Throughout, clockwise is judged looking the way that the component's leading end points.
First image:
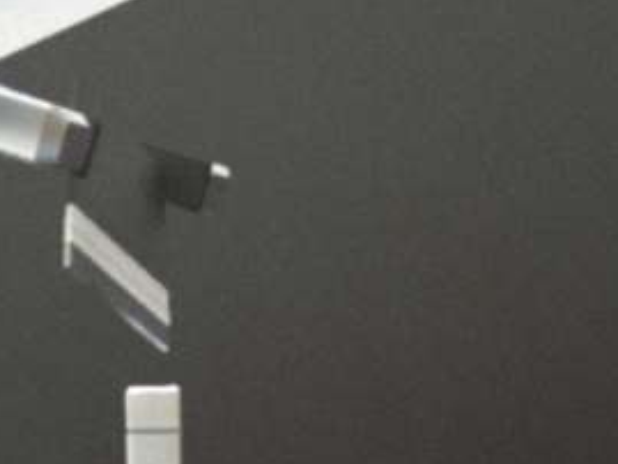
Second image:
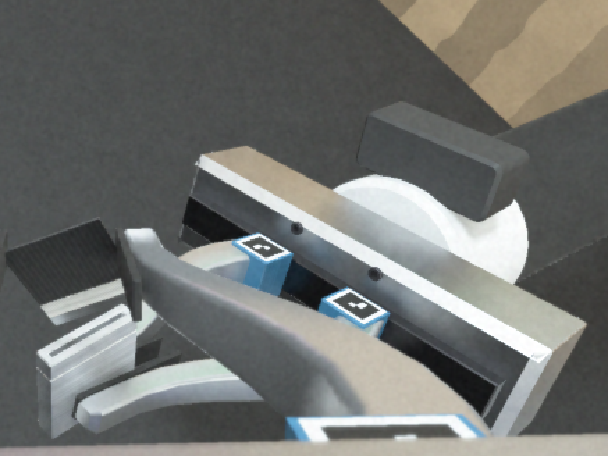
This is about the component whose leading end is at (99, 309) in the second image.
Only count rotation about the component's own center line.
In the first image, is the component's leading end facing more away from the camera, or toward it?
Toward

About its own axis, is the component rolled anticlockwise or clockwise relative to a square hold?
Anticlockwise

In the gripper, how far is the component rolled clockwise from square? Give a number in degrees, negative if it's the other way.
-7
